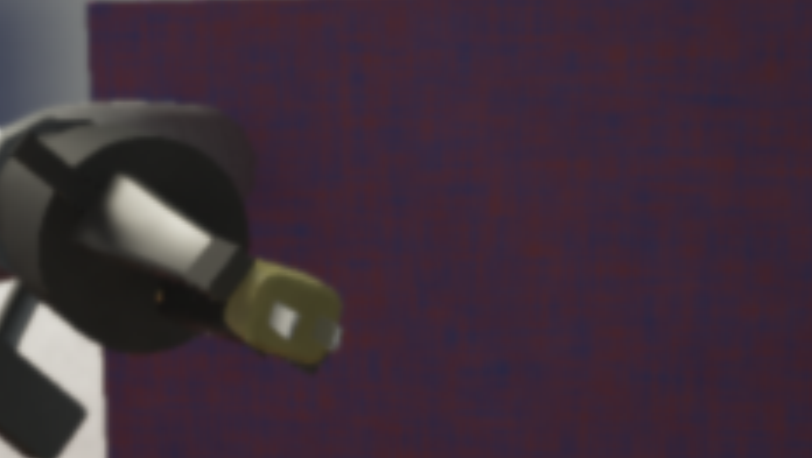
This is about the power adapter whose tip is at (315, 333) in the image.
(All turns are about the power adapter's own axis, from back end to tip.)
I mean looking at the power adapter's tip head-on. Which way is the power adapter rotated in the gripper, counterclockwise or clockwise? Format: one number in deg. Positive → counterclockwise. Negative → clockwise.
21.4
